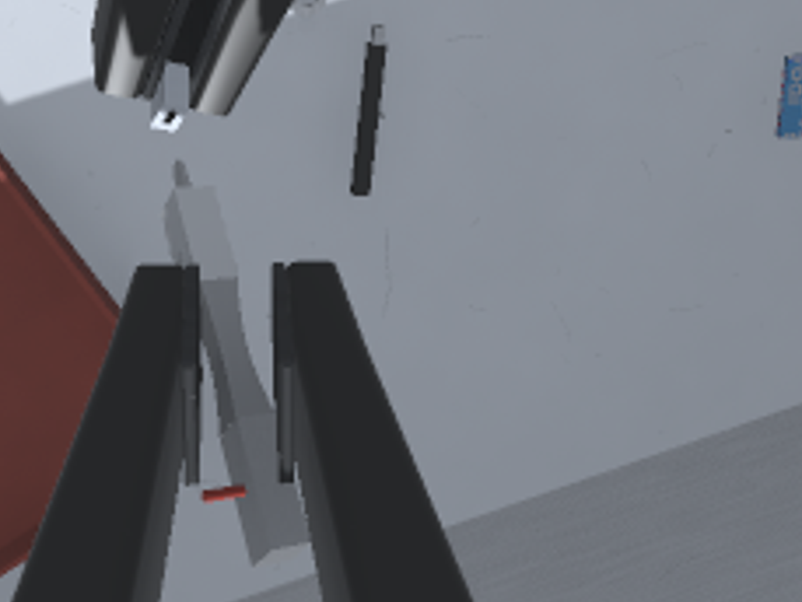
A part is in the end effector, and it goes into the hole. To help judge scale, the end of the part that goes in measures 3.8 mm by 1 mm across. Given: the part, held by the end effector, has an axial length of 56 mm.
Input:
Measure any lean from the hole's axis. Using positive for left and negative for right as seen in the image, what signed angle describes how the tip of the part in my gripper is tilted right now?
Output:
14°
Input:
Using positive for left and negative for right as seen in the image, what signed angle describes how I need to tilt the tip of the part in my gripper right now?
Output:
-14°
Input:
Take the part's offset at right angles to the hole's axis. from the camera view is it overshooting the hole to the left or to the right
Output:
to the right
